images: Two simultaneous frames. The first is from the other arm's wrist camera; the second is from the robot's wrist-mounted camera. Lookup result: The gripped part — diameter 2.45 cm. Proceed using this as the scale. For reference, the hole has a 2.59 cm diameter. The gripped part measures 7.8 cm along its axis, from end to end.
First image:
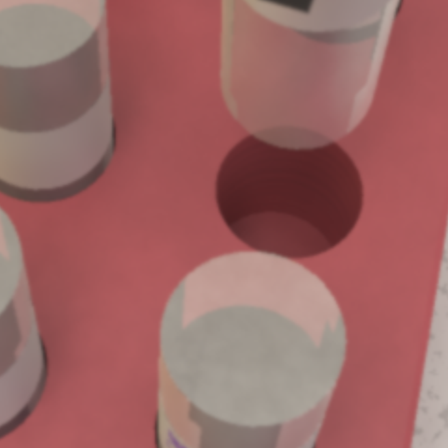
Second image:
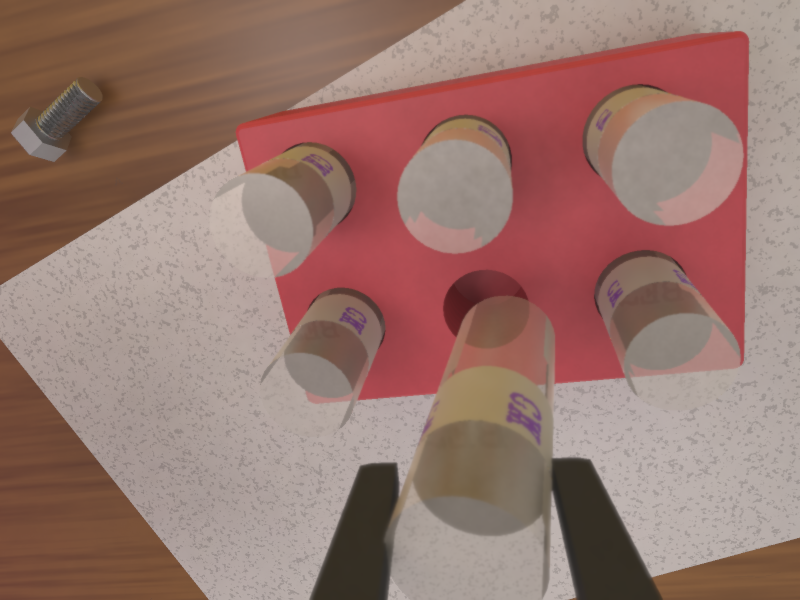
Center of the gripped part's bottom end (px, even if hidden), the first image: (297, 81)
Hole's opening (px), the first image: (289, 190)
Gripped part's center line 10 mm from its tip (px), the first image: (301, 51)
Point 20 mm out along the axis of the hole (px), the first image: (300, 134)
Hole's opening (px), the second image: (485, 310)
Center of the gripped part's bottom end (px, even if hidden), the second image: (506, 338)
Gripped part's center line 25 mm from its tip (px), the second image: (497, 385)
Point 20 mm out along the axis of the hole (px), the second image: (484, 339)
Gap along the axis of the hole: 25.6 mm
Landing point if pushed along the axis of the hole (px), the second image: (505, 300)
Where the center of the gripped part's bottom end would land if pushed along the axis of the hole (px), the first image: (283, 157)
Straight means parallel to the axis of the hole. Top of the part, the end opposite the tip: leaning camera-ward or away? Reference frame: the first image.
Camera-ward
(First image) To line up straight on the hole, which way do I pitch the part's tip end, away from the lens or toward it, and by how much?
Toward the lens, 5°
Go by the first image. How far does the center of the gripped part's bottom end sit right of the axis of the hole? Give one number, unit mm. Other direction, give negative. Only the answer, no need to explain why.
-2.1
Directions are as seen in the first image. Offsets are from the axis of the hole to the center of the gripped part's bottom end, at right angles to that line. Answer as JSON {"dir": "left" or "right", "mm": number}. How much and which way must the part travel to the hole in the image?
{"dir": "right", "mm": 2.1}
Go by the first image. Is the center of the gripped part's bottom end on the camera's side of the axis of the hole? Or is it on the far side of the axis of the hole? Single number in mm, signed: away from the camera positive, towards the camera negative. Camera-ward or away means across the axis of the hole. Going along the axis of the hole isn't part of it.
+6.3
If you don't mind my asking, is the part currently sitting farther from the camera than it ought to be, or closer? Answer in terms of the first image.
farther
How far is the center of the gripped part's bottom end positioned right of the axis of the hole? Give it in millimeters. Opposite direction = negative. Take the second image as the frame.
+5.9
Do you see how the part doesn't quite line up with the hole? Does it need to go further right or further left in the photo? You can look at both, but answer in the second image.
It needs to go further left.
